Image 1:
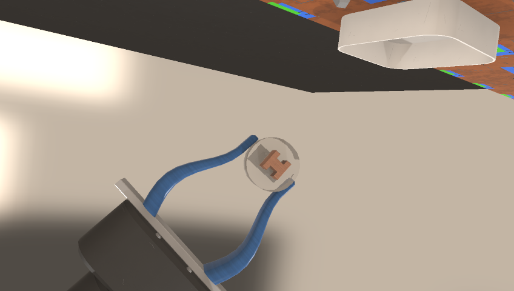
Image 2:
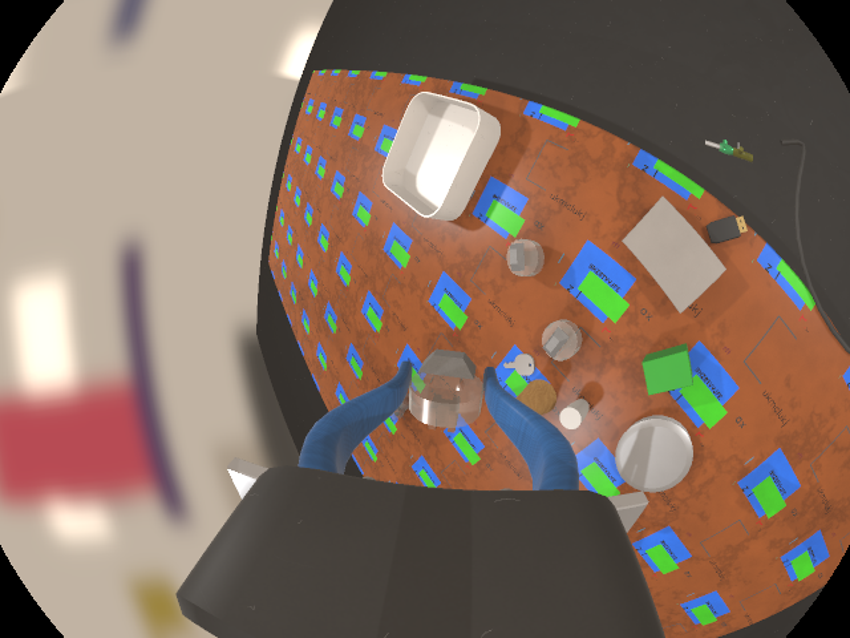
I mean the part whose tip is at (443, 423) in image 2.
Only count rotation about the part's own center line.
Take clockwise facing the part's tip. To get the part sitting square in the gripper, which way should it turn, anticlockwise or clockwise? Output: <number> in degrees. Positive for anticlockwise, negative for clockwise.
-7

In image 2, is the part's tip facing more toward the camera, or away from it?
Away

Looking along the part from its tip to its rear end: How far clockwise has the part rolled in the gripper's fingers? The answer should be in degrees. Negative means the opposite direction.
-7

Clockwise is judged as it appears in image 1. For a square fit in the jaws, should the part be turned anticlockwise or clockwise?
Clockwise
